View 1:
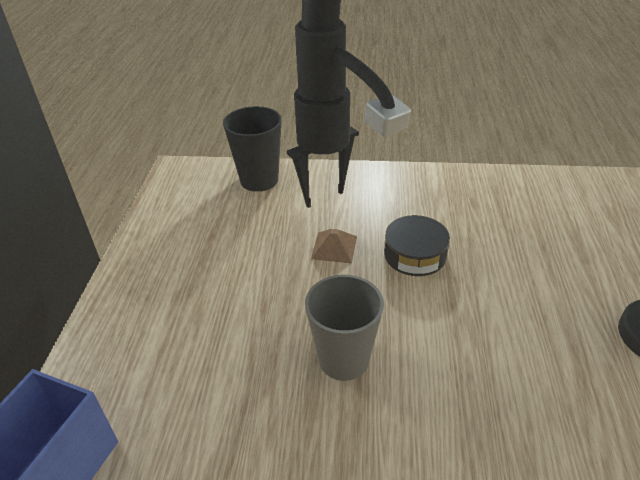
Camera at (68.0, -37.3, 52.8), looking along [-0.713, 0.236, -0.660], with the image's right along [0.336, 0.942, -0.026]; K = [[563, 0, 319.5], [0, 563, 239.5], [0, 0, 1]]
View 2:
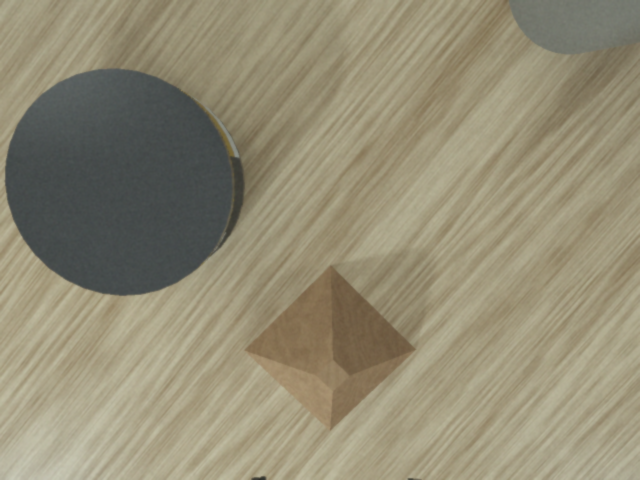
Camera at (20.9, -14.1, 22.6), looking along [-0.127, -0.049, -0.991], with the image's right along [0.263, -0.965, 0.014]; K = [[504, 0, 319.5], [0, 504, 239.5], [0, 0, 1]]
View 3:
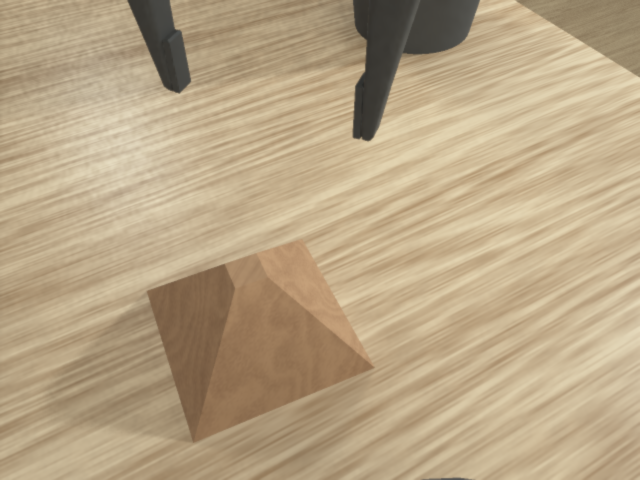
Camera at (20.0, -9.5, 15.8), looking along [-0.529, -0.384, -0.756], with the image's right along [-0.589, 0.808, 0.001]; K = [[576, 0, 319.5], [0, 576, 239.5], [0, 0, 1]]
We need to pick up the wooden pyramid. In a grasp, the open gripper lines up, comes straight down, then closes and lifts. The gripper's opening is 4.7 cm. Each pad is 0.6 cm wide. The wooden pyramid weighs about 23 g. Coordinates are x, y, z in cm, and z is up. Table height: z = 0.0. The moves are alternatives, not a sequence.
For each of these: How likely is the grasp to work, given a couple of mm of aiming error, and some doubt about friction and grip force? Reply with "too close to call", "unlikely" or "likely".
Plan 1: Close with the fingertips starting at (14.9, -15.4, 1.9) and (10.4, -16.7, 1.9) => unlikely
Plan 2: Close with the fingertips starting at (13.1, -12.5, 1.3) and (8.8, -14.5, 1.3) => unlikely
